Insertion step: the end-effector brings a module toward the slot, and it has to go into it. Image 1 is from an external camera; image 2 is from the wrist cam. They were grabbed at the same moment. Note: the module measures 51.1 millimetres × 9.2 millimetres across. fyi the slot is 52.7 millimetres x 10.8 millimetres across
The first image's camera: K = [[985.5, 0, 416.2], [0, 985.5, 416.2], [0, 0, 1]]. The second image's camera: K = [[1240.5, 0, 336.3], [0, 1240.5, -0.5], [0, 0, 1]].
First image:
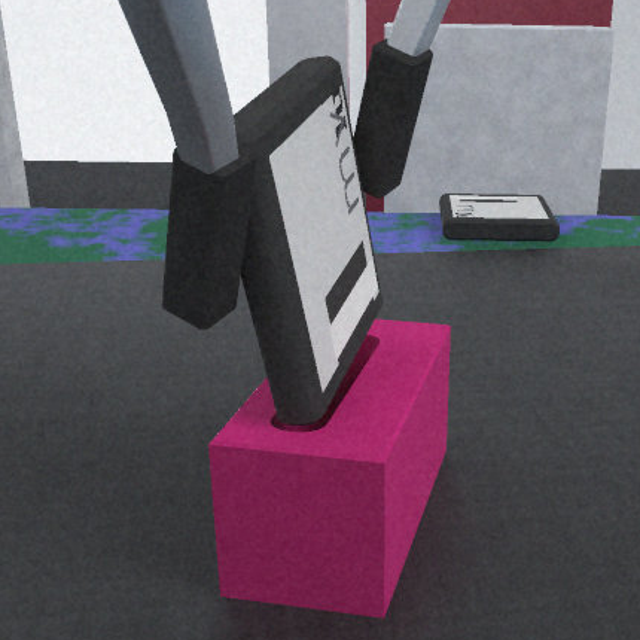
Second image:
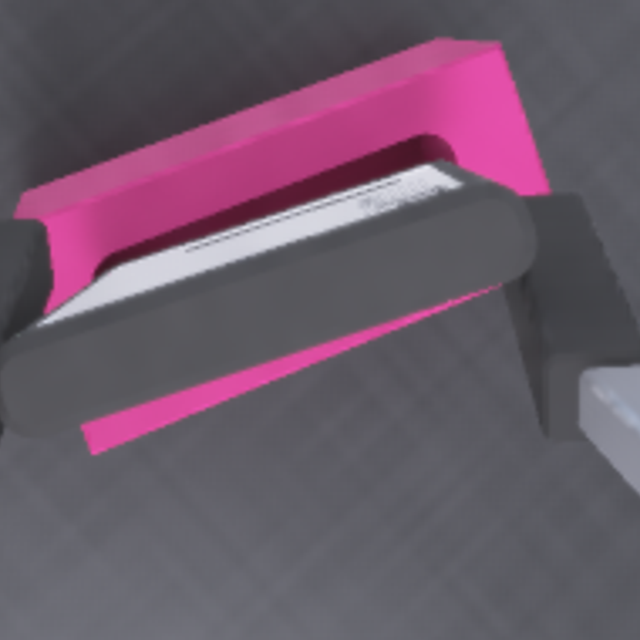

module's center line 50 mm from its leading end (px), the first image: (283, 114)
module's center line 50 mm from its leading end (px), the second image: (265, 304)
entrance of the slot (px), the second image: (281, 229)
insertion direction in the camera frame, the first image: [-0.02, 0.91, 0.42]
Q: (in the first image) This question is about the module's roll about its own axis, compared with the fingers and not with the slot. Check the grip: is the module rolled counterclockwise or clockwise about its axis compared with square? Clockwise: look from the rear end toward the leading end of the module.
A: counterclockwise
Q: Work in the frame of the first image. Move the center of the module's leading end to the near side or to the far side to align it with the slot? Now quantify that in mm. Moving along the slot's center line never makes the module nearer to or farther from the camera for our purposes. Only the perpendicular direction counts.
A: far side, 0.9 mm
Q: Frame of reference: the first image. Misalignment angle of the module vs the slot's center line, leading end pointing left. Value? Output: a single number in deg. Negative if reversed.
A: -10
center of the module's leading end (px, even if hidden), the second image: (285, 246)
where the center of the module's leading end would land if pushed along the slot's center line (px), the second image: (280, 240)
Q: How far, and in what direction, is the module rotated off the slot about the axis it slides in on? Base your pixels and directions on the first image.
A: 2 degrees clockwise
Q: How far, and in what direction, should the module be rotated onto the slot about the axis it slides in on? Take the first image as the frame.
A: 2 degrees counterclockwise
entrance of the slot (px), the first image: (330, 377)
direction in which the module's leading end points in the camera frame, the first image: [0.14, 0.84, 0.52]
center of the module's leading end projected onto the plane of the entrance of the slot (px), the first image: (336, 378)
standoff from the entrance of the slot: 4.1 mm
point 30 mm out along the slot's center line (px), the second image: (321, 274)
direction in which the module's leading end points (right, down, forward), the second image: [0.00, 0.09, 1.00]
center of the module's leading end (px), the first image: (336, 360)
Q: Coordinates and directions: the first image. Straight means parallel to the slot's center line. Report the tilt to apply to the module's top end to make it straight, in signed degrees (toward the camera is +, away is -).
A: -6°
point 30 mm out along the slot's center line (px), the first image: (327, 233)
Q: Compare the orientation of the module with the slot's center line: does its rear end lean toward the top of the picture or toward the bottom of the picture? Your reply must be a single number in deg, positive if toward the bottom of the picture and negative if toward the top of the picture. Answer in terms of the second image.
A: -4
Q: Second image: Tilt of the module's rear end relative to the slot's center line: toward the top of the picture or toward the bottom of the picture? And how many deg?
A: up, 4 deg
